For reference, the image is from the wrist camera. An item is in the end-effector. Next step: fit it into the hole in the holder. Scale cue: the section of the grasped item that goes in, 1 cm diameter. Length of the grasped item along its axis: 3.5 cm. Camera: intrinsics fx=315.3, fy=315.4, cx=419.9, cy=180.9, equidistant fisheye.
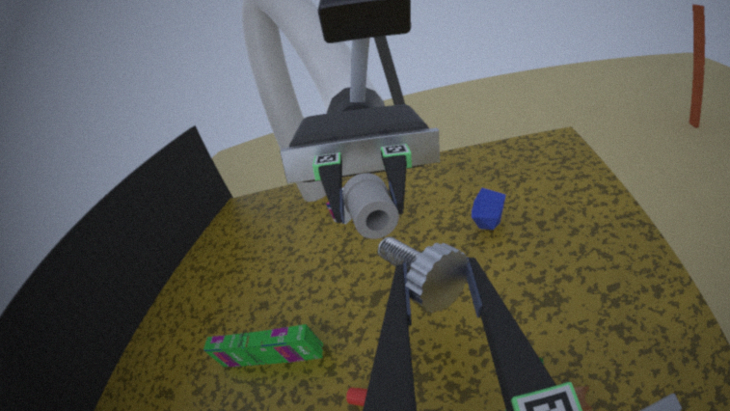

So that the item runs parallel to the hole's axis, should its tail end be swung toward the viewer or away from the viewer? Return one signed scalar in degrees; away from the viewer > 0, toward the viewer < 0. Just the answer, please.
1
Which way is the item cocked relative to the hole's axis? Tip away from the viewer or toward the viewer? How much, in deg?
Away, 1°
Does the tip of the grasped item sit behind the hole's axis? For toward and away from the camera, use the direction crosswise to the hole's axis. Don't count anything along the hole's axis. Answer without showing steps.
Yes
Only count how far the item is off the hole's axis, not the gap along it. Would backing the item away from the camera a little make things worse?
Yes
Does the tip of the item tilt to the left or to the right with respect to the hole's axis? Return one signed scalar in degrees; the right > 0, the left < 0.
-22
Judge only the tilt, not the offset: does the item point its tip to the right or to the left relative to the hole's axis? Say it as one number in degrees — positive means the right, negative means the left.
-22
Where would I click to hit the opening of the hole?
(377, 220)
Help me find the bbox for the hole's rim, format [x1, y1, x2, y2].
[365, 210, 388, 230]
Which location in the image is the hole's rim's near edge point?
(373, 211)
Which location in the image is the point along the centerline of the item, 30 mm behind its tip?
(437, 277)
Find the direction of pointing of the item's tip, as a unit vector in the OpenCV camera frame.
[-0.66, -0.21, 0.72]
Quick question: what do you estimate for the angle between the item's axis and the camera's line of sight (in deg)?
43°
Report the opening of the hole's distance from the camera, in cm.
13.9 cm
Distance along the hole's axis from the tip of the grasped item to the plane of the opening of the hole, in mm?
13 mm
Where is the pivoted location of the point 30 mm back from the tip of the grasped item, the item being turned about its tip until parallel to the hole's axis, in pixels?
(411, 296)
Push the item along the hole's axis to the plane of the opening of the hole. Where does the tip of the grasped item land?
(379, 231)
